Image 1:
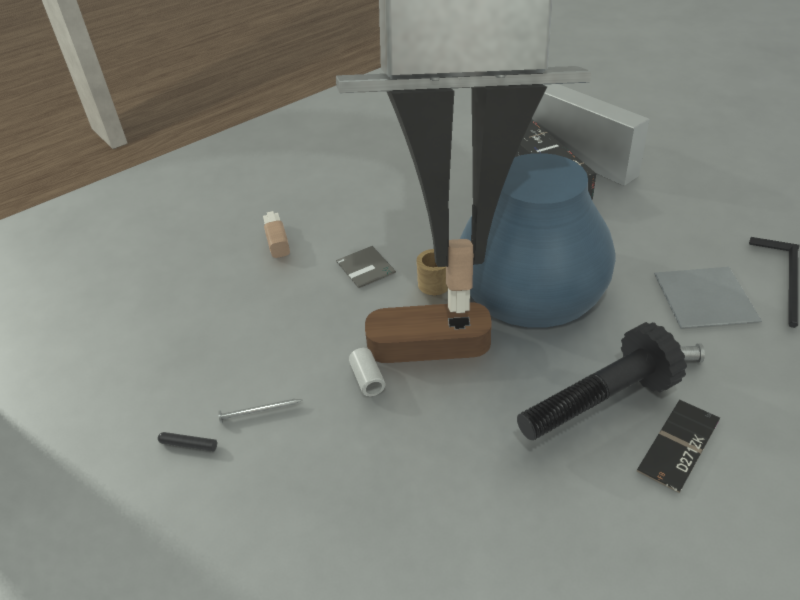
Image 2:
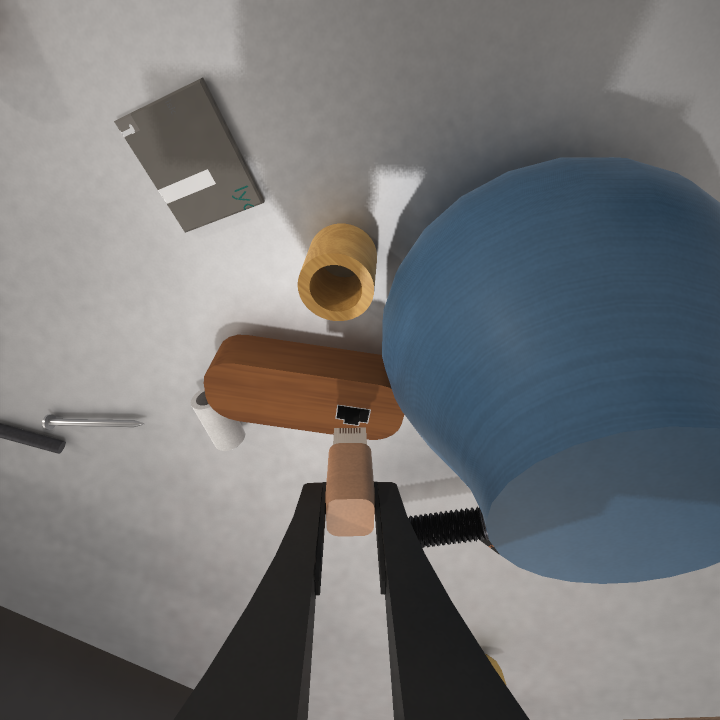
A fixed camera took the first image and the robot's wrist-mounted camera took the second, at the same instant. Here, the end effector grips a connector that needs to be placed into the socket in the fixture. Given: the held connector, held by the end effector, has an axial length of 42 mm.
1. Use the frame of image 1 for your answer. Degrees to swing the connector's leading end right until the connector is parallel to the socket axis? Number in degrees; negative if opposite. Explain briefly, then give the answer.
Leading end at [458, 309]
30 mm back along its center line: [459, 262]
If it were straight, that would be at [458, 270]
The difference has a component of 1.5 px right
At about 1.74 px/mm, that's 1.5 / 1.74 = 0.9 mm
Its rear end leans asin(0.9 / 30) = 2° that way, so its leading end points left
Answer: +2
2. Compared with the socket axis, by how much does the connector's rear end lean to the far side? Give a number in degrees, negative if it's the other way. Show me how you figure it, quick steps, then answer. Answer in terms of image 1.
If it were straight, the connector would be seen about 47° from end-on
It's seen about 64° from end-on
Its rear end leans 64 - 47 = 17° to the far side, so its leading end points to the near side
Answer: +17
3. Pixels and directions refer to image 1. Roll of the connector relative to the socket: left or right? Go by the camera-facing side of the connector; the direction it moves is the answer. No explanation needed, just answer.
Right
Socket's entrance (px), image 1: [459, 322]
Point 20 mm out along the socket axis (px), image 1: [458, 297]
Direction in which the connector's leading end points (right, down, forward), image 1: [0.02, 0.90, 0.43]
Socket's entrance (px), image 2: [352, 414]
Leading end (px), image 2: [350, 435]
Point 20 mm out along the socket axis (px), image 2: [348, 455]
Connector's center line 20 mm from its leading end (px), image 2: [350, 468]
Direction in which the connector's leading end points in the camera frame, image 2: [-0.02, -0.39, 0.92]
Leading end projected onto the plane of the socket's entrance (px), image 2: [352, 413]
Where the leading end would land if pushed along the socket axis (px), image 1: [458, 321]
